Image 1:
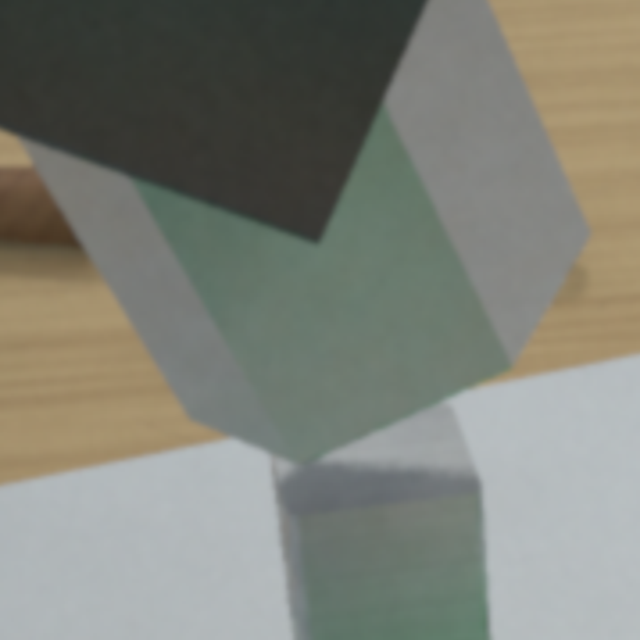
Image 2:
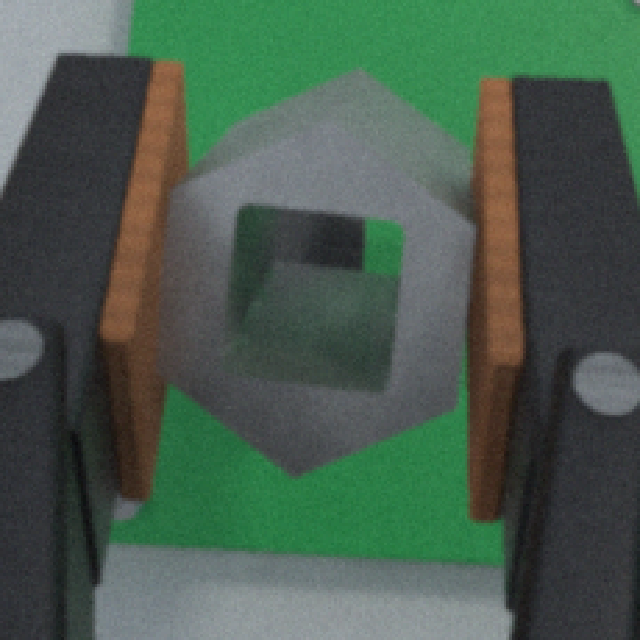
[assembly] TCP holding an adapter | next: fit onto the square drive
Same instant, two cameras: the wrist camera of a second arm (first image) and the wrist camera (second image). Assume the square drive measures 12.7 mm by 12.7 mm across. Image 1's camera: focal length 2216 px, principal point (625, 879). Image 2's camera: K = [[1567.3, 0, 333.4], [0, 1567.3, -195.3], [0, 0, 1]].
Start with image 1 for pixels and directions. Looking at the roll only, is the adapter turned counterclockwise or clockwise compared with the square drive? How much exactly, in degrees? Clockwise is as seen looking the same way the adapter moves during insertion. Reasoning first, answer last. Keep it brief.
Across its bottom, its midline runs from (204, 418) to (580, 243)
Matched to the square drive, that would run from (205, 424) to (578, 237)
So it's rolled about 4° clockwise
=> 4° clockwise

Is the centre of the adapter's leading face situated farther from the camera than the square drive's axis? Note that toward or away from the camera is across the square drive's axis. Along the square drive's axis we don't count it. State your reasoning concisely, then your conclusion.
Bottom at (390, 331), square drive at (372, 457)
Gap along the axis ≈ 10.8 mm
Pushed straight on, it lands at (403, 486)
Its miss has a component of 32.0 px closer to the camera
Scale that way ≈ 7.61 px/mm
Offset = 32.0 / 7.61 = 4.2 mm
=> No

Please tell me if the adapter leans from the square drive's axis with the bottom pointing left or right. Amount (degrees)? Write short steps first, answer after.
Bottom at (390, 331)
10 mm back along its center line: (315, 188)
If it were straight, that would be at (377, 173)
The difference has a component of 63.3 px left
At about 17.18 px/mm, that's 63.3 / 17.18 = 3.7 mm
Its rear end leans asin(3.7 / 10) = 22° that way, so its bottom points right
=> 22° right

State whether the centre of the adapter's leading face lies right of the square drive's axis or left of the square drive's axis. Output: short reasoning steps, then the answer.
Bottom at (390, 331), square drive at (372, 457)
Gap along the axis ≈ 10.8 mm
Pushed straight on, it lands at (403, 486)
Its miss has a component of 28.3 px right
Scale that way ≈ 15.41 px/mm
Offset = 28.3 / 15.41 = 1.8 mm
=> Right
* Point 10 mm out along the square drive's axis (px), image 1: (359, 315)
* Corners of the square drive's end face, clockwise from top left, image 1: (265, 423), (450, 401), (484, 492), (287, 517)
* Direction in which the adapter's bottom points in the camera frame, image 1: [0.37, 0.68, 0.63]
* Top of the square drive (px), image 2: (305, 233)
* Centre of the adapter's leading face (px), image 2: (345, 203)
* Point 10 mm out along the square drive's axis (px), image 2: (301, 216)
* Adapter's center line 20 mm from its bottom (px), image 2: (330, 246)
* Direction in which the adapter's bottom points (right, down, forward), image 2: [0.08, 0.06, 1.00]
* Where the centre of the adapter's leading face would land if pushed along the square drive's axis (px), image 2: (346, 222)

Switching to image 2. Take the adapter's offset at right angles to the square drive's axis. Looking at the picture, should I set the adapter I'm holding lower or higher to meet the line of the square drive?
lower

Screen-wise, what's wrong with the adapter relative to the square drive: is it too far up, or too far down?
It's too far up on the screen.
